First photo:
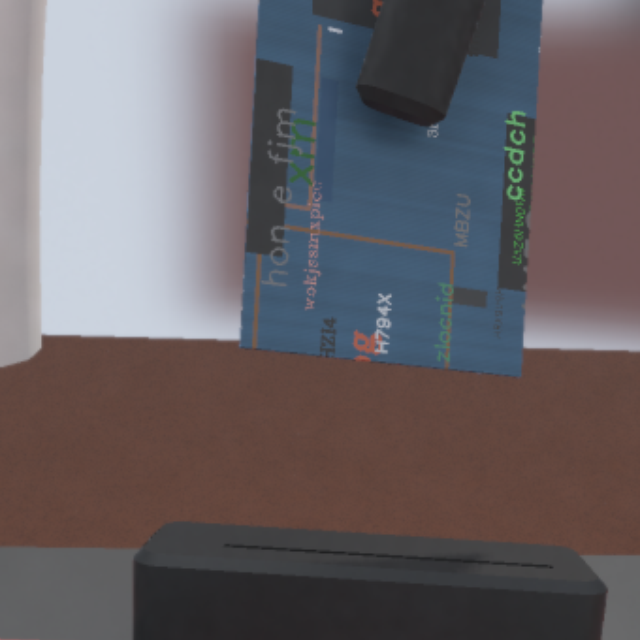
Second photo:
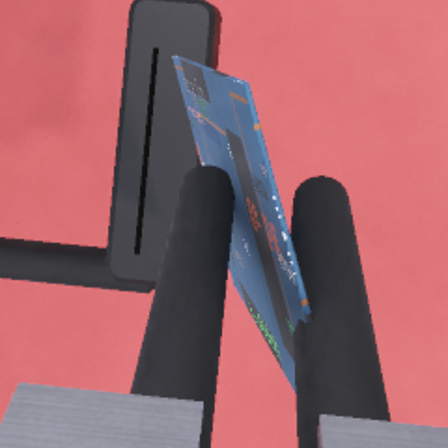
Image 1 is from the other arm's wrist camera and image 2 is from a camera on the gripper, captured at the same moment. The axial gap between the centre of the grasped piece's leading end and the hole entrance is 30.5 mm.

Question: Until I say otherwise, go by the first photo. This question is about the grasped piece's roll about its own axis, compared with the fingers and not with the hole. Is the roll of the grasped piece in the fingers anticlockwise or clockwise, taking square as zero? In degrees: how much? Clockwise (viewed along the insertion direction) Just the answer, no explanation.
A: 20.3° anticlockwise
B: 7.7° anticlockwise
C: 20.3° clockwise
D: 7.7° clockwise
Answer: A
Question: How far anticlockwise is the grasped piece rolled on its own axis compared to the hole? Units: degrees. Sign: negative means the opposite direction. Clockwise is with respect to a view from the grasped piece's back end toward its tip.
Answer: 20.3
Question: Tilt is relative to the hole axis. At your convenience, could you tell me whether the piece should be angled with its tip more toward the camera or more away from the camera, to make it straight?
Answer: Away
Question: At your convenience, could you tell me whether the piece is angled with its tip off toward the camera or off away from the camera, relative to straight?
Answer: Toward
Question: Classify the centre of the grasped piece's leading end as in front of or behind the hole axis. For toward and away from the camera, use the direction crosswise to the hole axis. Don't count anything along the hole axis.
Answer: Behind
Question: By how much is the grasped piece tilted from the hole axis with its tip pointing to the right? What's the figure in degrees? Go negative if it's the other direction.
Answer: 0.9
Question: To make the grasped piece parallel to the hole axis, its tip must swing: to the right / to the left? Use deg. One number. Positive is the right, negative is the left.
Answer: -0.9
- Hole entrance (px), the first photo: [387, 556]
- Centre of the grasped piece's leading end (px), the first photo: [387, 363]
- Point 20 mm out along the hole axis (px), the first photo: [396, 437]
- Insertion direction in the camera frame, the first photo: [-0.05, 0.98, 0.21]
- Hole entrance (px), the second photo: [146, 150]
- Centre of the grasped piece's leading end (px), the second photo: [204, 169]
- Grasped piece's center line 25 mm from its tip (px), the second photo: [222, 191]
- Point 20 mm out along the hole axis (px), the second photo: [135, 162]
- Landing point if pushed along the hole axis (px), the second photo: [211, 150]
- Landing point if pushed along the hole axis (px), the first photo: [376, 528]
